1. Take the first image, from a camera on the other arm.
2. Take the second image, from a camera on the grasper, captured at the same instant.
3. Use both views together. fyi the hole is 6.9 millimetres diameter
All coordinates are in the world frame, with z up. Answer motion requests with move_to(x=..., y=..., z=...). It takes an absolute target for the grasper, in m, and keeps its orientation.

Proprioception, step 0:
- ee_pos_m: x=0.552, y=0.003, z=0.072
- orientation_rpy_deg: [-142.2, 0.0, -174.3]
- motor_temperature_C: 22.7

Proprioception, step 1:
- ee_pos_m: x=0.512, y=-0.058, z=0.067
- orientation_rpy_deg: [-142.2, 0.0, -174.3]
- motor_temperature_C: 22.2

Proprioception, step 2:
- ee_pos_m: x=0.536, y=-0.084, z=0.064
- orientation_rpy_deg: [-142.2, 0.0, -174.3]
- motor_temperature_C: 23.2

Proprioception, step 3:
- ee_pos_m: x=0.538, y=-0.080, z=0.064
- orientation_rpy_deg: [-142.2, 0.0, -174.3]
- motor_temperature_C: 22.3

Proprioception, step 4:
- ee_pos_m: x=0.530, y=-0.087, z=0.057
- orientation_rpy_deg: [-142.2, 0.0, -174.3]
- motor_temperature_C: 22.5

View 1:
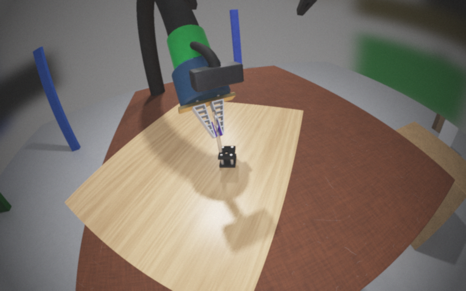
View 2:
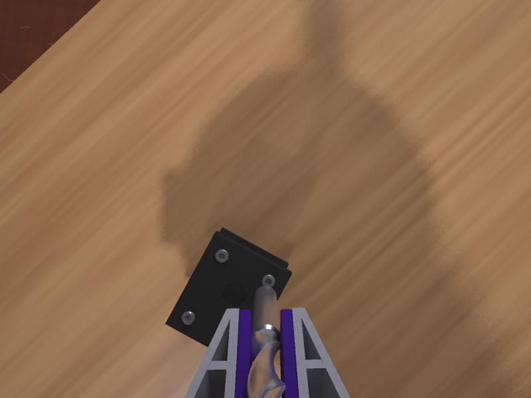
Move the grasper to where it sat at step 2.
move_to(x=0.536, y=-0.084, z=0.064)
